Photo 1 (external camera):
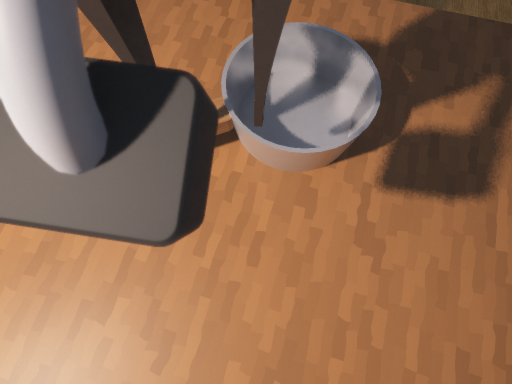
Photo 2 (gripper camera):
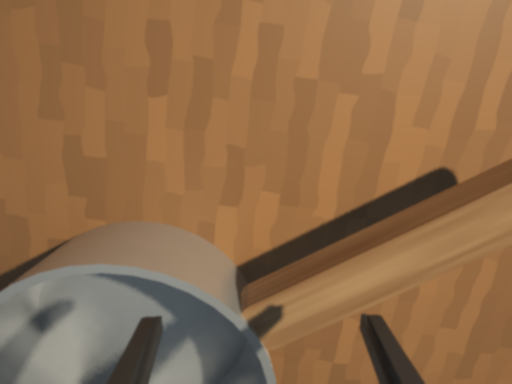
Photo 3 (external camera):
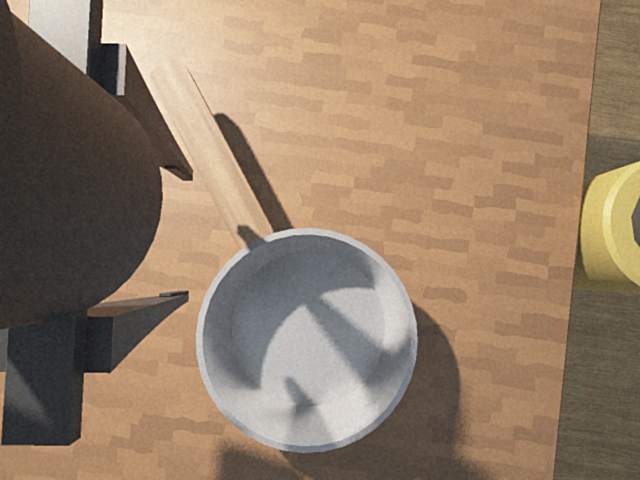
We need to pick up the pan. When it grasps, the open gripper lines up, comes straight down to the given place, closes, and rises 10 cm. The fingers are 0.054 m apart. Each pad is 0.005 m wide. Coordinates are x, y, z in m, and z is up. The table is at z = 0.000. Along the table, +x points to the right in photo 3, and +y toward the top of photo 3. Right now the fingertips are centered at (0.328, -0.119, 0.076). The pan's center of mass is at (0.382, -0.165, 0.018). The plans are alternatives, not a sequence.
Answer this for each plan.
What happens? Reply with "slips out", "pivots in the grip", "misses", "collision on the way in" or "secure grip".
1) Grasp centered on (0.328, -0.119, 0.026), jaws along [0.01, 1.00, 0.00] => collision on the way in
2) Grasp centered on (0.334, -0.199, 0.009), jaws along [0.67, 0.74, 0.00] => pivots in the grip
